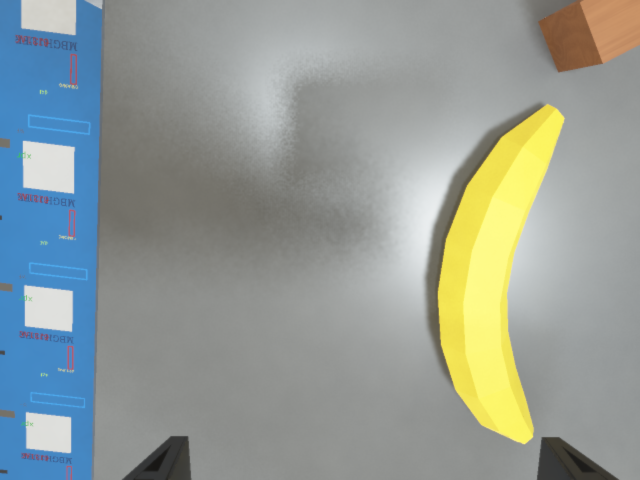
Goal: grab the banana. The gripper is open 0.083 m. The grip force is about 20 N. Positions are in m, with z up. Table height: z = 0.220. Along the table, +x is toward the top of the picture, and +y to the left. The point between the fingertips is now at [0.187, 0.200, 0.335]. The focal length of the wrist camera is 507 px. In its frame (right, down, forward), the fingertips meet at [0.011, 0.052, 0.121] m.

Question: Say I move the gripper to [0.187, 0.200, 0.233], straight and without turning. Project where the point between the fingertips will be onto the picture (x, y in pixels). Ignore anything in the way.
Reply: [345, 306]

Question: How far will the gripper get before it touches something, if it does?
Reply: About 0.093 m

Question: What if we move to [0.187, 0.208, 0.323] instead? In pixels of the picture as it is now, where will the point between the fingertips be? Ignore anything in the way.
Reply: [328, 429]

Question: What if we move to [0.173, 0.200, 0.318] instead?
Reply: [358, 465]

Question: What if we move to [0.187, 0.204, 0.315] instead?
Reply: [342, 412]
